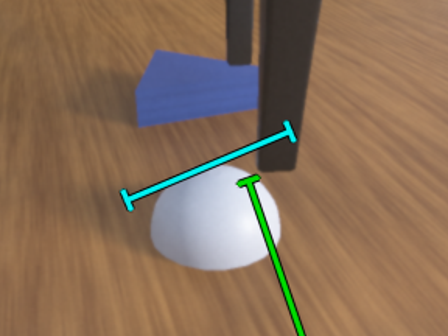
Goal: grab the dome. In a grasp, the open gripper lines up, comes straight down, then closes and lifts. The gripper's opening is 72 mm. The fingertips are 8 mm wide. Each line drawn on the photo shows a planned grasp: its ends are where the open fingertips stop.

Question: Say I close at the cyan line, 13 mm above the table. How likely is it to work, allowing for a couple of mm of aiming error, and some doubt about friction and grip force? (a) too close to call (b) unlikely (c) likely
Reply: b
